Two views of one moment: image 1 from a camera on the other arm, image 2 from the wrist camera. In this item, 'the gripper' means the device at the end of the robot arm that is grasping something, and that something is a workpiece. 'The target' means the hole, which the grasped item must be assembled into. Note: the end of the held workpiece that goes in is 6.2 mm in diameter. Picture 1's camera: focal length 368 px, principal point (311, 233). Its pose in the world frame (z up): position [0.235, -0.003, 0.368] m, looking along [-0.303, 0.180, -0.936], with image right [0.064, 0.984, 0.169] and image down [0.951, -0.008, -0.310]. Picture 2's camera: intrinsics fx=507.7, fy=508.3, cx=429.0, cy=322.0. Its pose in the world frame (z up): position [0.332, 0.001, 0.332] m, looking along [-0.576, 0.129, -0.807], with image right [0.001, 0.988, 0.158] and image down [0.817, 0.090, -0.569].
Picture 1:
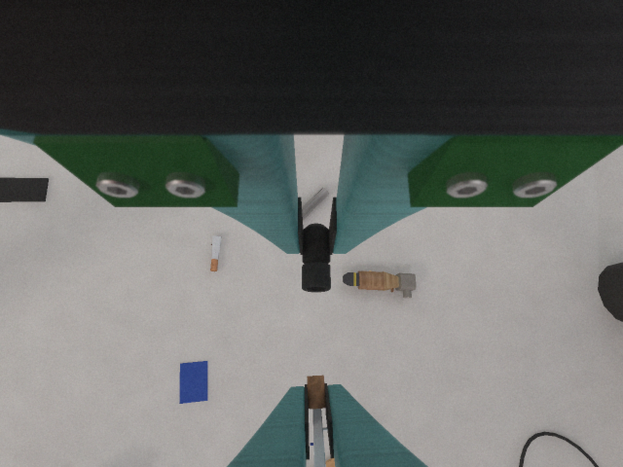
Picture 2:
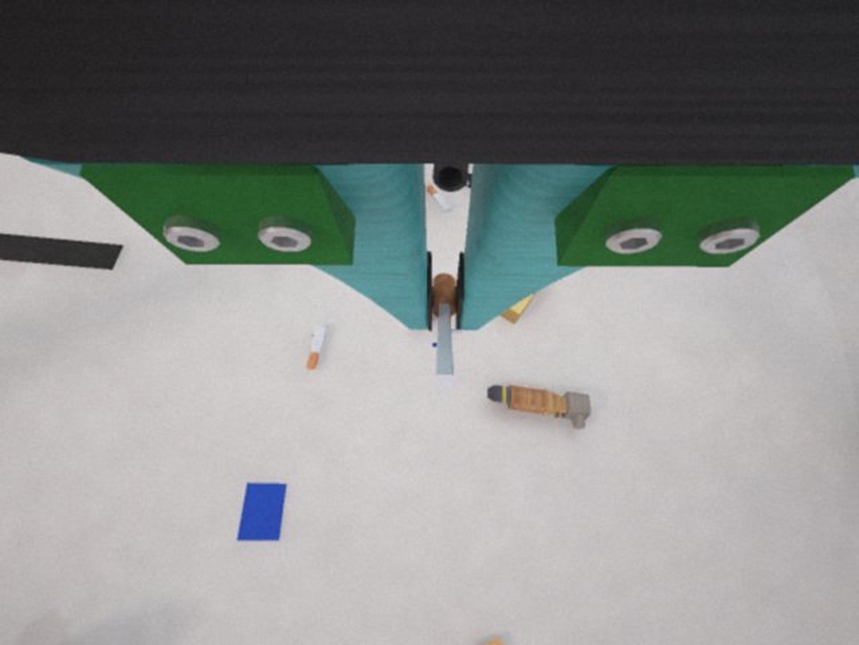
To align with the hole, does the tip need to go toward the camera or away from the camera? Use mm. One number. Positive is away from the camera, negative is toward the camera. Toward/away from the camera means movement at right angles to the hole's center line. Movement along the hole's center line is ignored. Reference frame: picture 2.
-12.5
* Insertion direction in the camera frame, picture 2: [0.06, -0.78, 0.63]
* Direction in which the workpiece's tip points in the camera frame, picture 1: [-0.05, -0.93, 0.36]
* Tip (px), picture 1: (315, 375)
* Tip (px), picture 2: (444, 280)
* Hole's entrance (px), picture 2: (450, 178)
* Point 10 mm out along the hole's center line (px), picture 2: (448, 199)

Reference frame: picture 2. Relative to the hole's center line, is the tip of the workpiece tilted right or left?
Left

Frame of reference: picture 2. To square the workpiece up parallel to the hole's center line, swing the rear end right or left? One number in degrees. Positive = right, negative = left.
-3
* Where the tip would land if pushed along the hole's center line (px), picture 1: (315, 296)
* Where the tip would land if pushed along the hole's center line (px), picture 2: (448, 212)
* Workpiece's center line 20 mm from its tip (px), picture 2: (444, 340)
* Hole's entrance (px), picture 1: (316, 289)
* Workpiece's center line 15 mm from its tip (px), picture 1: (317, 422)

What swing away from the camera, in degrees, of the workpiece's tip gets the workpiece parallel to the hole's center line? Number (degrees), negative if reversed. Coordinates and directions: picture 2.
0
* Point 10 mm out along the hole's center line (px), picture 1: (316, 318)
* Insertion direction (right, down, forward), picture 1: [0.00, -0.93, 0.36]

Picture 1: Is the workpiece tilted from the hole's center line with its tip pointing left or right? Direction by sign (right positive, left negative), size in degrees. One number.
-3
